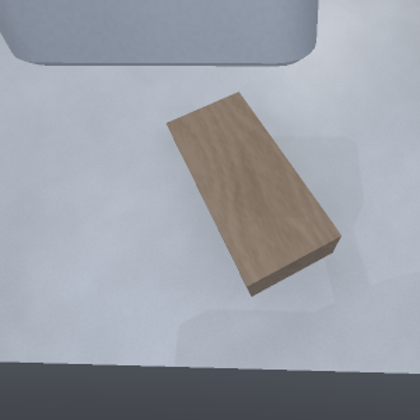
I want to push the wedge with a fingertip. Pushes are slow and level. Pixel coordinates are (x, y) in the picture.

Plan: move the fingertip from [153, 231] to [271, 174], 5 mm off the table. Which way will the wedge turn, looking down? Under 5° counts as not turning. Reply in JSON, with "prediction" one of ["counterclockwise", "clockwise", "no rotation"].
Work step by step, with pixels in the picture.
In the picture, it goes mostly right.
The center of mass is at [256, 201].
The push's line passes above the center of mass.
Pushing right, above the center of mass, turns it clockwise.
Answer: {"prediction": "clockwise"}
